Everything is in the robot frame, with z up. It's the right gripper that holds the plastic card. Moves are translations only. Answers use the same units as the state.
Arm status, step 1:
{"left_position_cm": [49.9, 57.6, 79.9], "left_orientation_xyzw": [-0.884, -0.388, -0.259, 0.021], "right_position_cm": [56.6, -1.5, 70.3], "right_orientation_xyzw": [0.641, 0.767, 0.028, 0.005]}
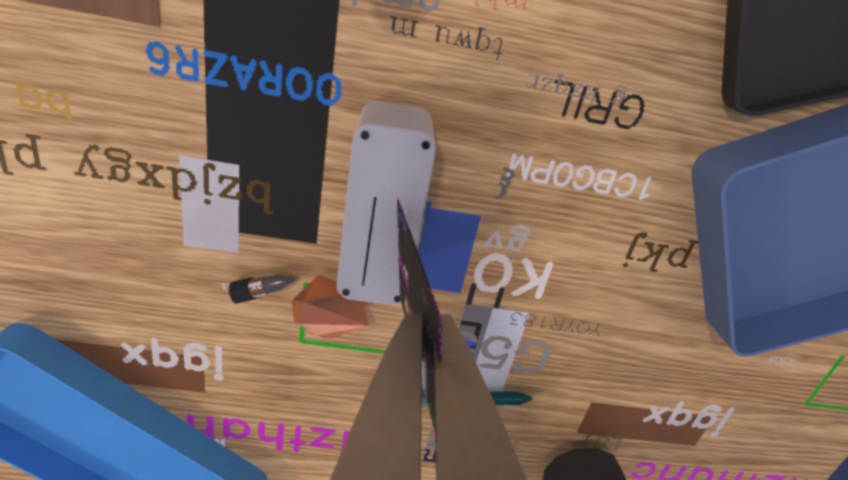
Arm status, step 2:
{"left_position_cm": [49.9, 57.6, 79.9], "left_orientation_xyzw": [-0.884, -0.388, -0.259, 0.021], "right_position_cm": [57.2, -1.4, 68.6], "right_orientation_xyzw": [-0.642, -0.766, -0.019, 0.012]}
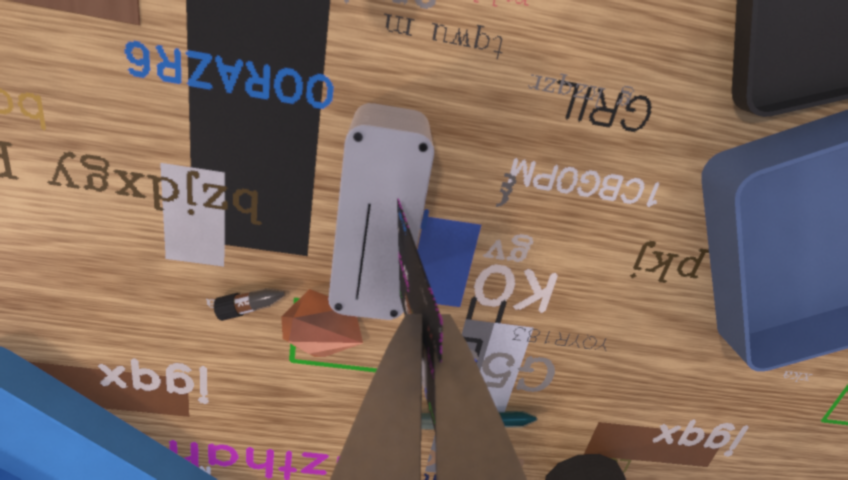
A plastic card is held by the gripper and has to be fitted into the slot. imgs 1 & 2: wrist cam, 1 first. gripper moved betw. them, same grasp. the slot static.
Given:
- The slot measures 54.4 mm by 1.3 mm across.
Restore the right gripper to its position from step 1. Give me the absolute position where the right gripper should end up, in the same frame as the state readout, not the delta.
[56.6, -1.5, 70.3]

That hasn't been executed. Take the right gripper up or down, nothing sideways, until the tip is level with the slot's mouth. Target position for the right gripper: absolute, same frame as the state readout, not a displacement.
[57.2, -1.4, 67.7]

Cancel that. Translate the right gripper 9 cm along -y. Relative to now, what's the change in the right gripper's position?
[0.0, -9.0, 0.0]
